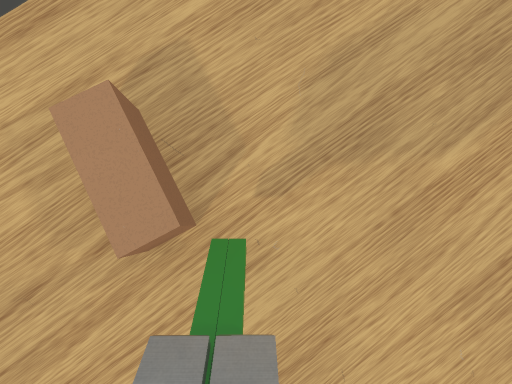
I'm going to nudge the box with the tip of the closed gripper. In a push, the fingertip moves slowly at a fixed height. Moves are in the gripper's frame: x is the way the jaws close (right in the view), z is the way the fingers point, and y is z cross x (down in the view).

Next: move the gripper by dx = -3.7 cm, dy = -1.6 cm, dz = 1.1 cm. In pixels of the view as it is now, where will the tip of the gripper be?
(162, 206)

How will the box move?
It slides, and turns clockwise by about 20° (seen from above).

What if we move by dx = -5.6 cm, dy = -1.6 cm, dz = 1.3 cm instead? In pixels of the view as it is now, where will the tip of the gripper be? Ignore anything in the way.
(126, 204)
